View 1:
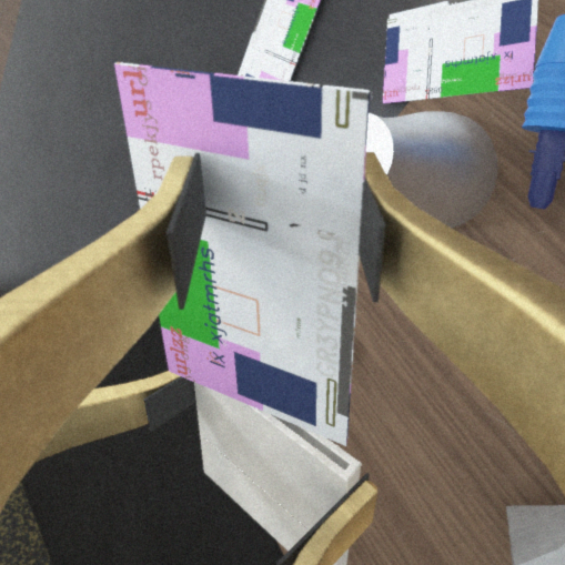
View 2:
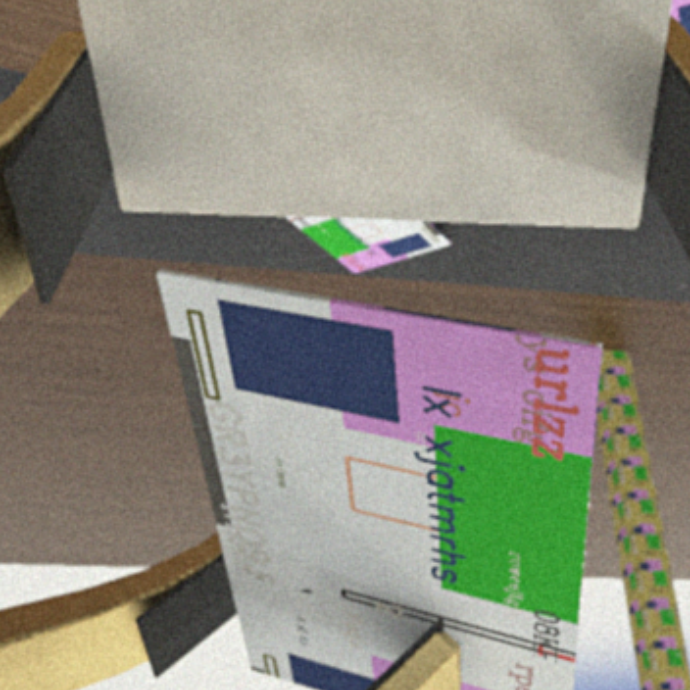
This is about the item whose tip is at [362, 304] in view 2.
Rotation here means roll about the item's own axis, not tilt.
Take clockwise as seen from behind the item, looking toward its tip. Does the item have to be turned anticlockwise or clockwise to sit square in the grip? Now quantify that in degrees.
Anticlockwise, 29°
